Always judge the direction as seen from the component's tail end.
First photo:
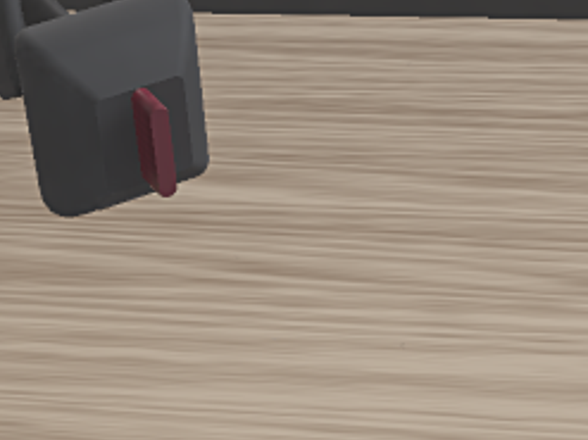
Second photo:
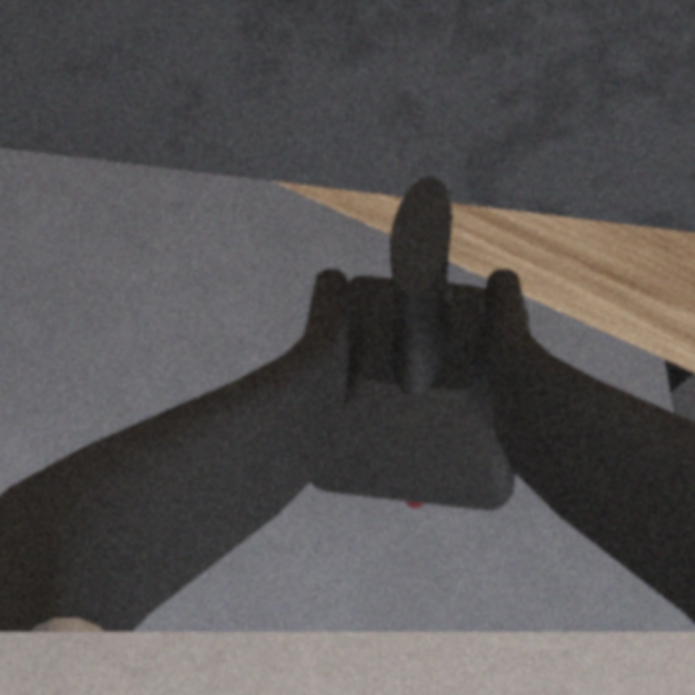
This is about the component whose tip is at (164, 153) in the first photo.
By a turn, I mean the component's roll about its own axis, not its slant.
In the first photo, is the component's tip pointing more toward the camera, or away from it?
Toward

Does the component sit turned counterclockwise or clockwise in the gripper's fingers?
Clockwise

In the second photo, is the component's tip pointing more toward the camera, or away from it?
Away

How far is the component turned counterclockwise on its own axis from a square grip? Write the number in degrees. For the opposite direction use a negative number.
-7.4
